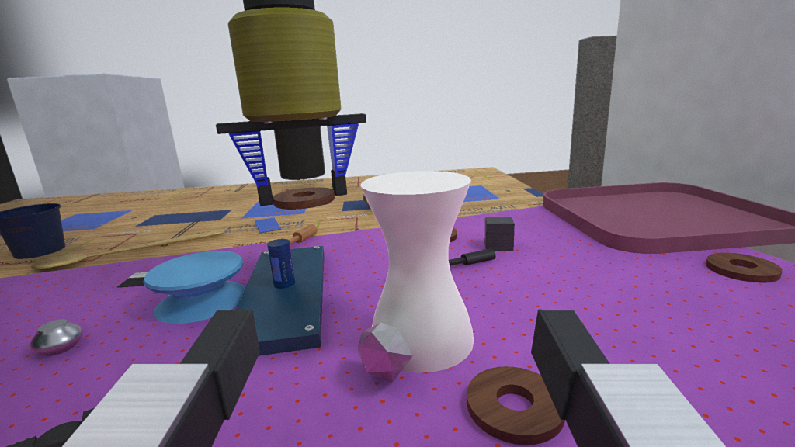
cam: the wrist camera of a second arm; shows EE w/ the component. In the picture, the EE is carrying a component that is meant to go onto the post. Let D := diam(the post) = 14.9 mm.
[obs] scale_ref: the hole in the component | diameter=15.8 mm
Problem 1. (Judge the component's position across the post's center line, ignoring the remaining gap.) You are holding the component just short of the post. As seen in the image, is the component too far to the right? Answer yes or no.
Yes

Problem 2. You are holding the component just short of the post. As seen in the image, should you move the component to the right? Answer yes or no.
No
